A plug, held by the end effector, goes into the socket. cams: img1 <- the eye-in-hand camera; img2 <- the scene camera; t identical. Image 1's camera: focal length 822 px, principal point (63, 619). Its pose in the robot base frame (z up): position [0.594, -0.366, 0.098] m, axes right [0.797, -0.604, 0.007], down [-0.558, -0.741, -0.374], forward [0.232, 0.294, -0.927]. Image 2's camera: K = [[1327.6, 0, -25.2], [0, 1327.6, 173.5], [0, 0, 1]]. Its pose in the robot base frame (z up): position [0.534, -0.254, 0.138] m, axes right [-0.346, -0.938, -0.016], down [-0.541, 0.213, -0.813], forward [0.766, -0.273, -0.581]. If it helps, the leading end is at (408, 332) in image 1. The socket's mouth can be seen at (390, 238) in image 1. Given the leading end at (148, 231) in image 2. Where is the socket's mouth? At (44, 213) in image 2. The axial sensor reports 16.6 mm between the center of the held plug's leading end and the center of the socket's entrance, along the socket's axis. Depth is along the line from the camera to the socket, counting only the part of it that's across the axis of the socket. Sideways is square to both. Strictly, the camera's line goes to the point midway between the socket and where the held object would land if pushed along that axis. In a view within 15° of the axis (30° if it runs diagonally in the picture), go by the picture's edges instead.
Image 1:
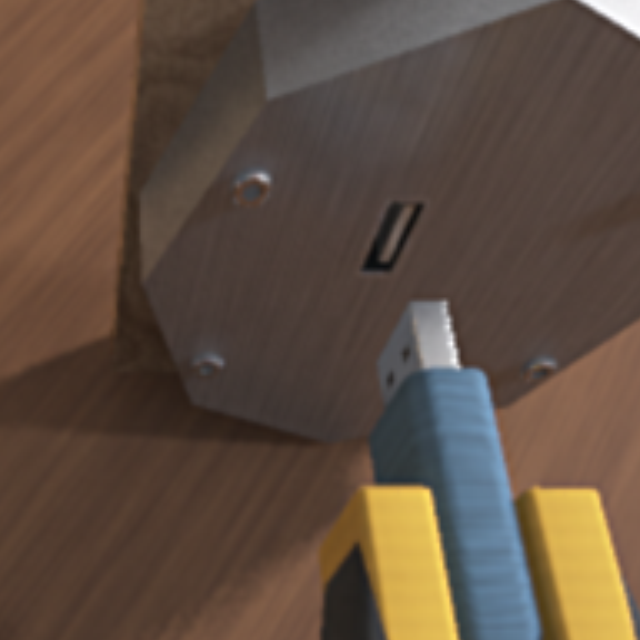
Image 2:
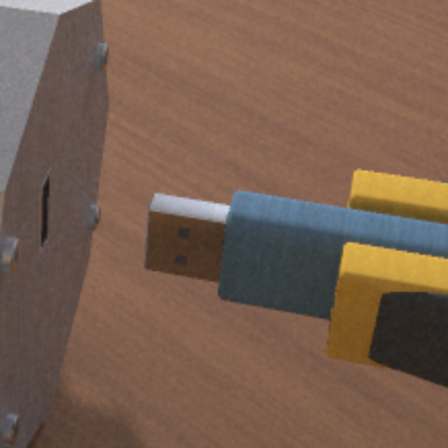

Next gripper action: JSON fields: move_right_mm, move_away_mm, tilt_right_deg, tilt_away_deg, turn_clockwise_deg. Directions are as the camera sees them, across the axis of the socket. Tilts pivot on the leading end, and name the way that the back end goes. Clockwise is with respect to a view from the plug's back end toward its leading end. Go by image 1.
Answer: {"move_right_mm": -0.1, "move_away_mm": 0.0, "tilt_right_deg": 0, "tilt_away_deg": 0, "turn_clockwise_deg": 0}
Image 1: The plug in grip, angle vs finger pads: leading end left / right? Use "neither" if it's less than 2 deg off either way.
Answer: neither
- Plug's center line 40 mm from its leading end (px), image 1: (459, 609)
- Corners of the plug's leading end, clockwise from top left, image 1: (410, 299), (445, 299), (408, 362), (376, 362)
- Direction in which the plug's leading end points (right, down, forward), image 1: [0.01, -0.93, 0.37]
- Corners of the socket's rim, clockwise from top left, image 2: (49, 173), (48, 235), (40, 253), (41, 190)
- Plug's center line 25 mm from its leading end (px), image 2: (312, 260)
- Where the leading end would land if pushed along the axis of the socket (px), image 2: (44, 213)
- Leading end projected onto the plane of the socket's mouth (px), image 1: (391, 238)
